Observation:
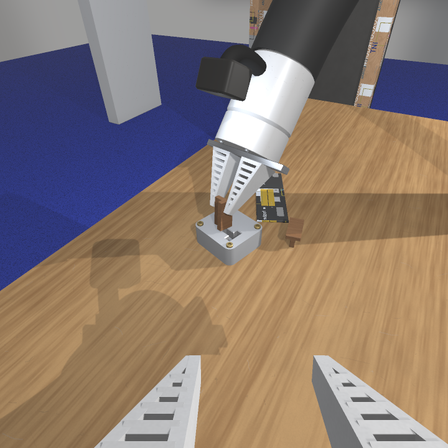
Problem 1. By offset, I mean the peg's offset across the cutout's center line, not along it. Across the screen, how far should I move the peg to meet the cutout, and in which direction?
8 mm to the right
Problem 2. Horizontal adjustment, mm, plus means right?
8 mm
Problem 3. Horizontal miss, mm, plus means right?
-8 mm
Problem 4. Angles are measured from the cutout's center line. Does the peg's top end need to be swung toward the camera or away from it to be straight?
The top end needs to be swung toward the camera.
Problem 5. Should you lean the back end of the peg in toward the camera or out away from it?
toward
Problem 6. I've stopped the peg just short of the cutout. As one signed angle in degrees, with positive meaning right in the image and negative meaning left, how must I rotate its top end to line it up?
-3°
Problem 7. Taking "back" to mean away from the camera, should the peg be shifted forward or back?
forward
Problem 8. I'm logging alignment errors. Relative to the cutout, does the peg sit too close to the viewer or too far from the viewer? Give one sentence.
It sits too far from the viewer.
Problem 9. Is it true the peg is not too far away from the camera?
No
